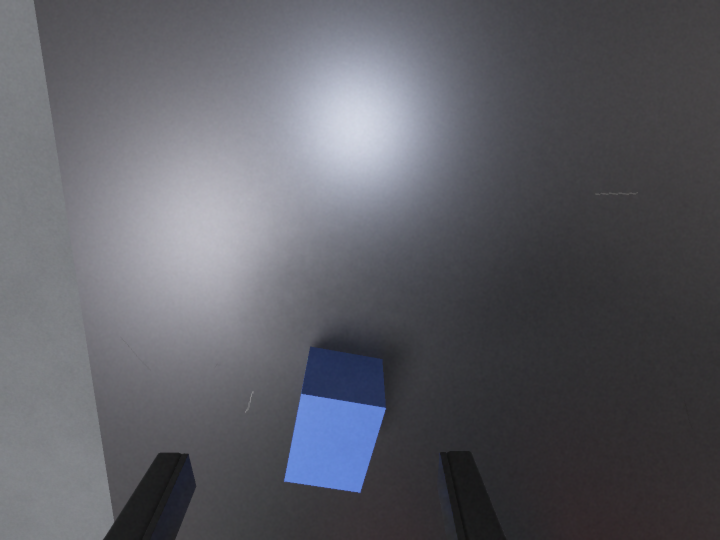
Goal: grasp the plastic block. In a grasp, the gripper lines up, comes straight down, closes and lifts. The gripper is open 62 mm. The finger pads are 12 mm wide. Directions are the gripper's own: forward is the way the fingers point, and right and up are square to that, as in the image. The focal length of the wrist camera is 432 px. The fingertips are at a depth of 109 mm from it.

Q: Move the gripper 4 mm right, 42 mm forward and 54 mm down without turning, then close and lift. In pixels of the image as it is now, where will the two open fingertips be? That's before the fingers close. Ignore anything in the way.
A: (264, 479) and (421, 478)

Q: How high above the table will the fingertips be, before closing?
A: 10 mm

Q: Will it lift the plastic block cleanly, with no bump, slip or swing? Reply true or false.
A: false

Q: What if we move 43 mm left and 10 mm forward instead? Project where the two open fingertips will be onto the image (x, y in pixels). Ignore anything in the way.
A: (49, 439) and (274, 437)

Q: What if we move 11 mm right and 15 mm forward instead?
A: (251, 424) and (469, 423)

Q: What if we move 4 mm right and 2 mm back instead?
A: (205, 476) and (454, 475)

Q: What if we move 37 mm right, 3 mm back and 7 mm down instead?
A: (337, 498) and (583, 497)

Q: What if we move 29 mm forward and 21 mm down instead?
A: (234, 441) and (419, 440)

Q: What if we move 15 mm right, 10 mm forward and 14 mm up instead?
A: (254, 400) and (492, 398)
